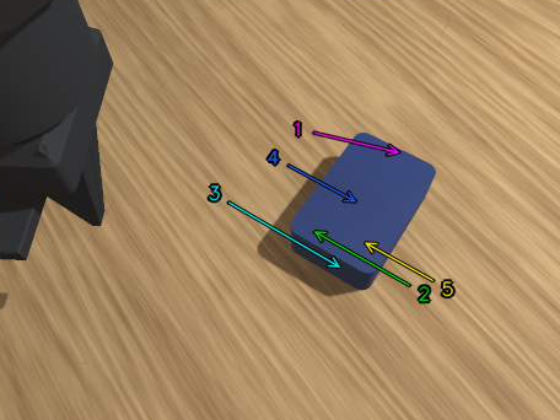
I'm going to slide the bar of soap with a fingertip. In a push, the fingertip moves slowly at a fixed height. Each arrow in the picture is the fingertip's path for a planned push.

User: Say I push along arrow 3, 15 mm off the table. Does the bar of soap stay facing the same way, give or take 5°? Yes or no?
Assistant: No
